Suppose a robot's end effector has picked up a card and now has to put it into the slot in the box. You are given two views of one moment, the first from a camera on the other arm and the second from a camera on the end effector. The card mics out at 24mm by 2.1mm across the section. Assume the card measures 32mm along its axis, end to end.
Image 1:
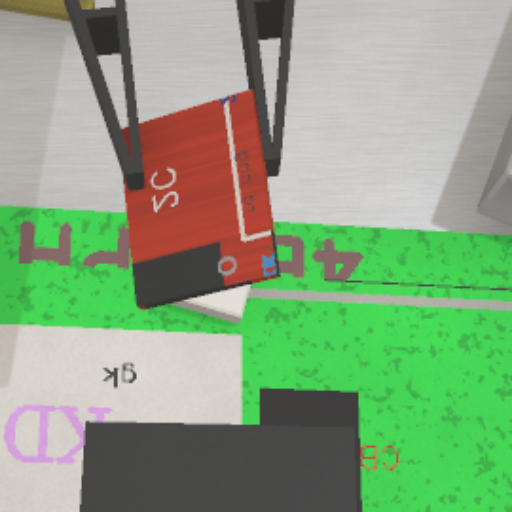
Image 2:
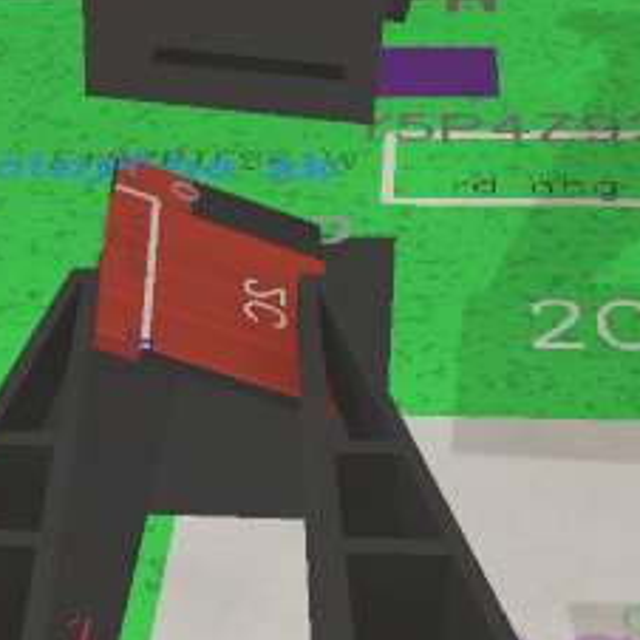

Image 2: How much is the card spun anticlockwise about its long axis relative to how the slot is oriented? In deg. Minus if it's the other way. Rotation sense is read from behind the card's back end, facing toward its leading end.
-21
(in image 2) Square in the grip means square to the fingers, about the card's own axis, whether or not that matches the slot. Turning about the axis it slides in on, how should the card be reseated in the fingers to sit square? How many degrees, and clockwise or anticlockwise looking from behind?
21 degrees anticlockwise
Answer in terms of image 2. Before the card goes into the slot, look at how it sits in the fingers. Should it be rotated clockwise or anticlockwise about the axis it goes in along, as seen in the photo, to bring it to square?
It should be rotated anticlockwise.
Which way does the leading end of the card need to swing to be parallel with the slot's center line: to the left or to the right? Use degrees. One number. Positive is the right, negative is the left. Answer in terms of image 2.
7
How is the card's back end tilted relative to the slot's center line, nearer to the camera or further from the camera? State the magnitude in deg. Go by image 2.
8° nearer
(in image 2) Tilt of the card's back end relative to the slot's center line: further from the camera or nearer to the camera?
nearer
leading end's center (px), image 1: (207, 292)
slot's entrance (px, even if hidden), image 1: (203, 453)
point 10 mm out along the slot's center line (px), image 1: (205, 392)
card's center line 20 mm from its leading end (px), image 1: (193, 178)
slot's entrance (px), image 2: (247, 64)
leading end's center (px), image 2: (217, 196)
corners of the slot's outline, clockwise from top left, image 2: (152, 46), (344, 65), (343, 81), (152, 62)
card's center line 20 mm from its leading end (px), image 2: (216, 302)
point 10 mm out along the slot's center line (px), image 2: (237, 109)
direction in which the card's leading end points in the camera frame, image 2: [-0.02, -0.49, 0.87]
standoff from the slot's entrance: 27.1 mm
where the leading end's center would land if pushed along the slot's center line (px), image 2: (248, 64)
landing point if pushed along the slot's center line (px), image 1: (203, 453)
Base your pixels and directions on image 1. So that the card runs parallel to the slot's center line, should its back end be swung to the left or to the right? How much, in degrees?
8° right
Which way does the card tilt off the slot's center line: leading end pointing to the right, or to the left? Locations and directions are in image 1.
right
